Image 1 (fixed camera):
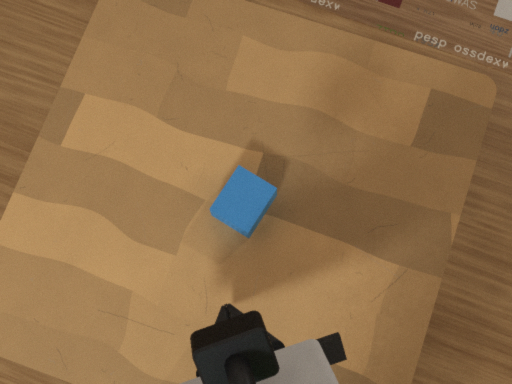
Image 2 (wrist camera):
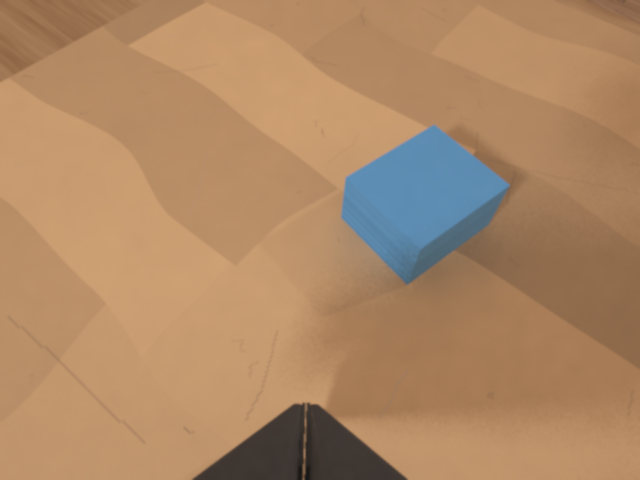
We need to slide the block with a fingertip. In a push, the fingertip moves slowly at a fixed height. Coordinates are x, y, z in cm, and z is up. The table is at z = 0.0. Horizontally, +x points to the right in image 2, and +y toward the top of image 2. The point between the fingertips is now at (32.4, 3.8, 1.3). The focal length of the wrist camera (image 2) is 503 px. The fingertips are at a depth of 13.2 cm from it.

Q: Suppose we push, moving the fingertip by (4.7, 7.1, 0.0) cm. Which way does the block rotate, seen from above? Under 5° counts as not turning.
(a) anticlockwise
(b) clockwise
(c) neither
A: a

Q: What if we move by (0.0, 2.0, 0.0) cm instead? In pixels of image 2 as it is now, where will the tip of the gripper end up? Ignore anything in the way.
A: (306, 351)
